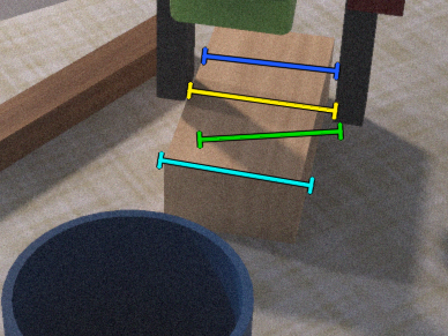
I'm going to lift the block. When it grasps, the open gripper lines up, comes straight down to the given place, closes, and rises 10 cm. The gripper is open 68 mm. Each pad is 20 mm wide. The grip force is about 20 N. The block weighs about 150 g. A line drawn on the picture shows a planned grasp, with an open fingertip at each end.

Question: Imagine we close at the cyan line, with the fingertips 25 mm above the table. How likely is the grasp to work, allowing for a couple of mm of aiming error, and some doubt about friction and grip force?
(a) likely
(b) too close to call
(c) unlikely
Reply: a
